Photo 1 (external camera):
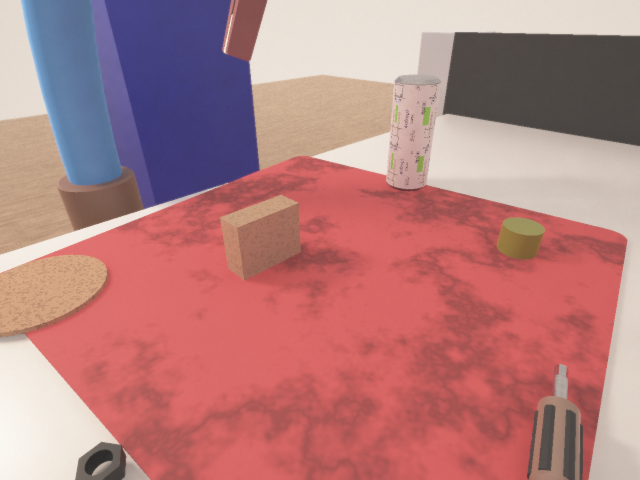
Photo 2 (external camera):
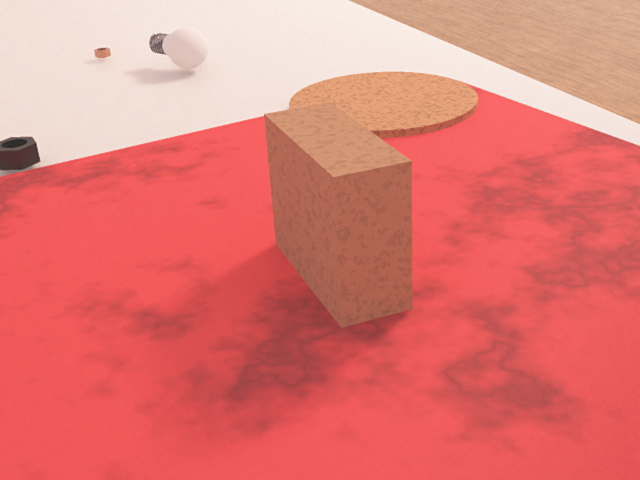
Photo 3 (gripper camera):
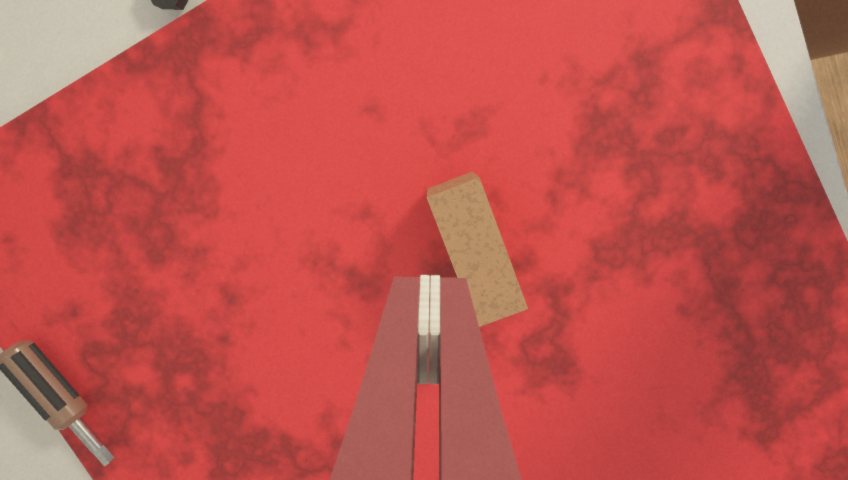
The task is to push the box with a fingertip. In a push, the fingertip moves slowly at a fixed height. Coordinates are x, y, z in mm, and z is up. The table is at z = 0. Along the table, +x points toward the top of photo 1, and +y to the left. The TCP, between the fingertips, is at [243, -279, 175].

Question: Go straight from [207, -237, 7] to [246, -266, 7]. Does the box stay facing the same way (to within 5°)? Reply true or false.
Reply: true
